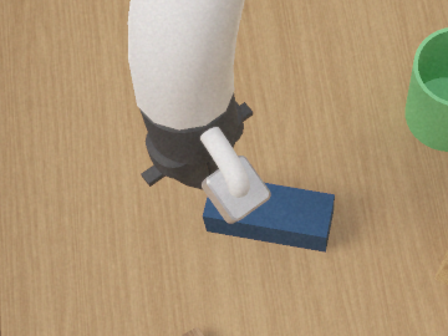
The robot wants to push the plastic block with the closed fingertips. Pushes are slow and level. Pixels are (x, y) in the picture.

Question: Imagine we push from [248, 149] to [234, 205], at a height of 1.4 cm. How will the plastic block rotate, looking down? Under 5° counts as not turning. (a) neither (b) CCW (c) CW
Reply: b
